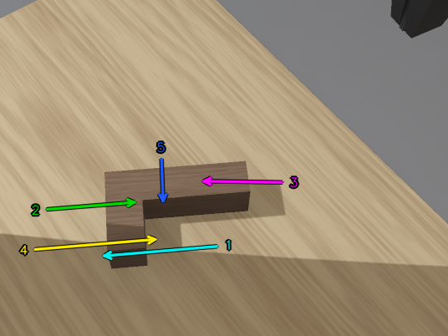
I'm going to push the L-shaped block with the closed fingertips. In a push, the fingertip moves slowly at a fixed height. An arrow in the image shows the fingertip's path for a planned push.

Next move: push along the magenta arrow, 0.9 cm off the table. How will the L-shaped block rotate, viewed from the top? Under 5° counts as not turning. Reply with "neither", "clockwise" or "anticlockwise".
anticlockwise
